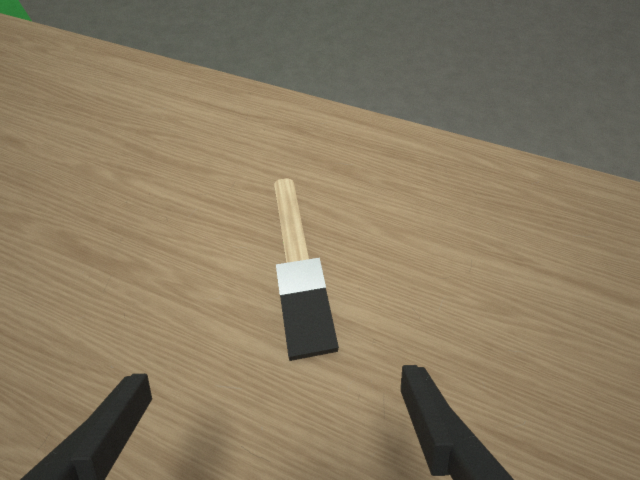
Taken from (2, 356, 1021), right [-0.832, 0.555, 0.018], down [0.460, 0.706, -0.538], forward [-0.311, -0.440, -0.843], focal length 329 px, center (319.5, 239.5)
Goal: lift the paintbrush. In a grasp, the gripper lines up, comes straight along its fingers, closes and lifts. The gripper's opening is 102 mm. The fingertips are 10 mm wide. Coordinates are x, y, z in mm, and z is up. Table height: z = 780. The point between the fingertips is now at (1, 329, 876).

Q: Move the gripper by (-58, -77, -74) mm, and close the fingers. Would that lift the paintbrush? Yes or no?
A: No
